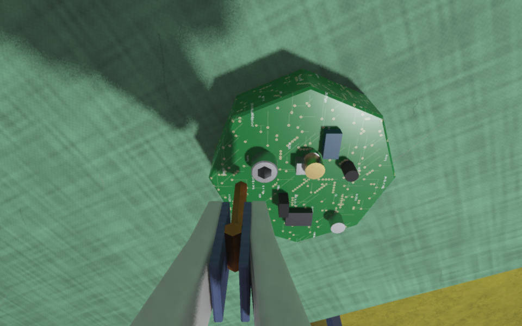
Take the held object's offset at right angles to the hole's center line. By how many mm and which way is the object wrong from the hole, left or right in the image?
8 mm left
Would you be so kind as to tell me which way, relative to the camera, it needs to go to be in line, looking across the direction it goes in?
Toward the camera
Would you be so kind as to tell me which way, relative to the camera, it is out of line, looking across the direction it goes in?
Away from the camera
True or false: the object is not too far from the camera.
False
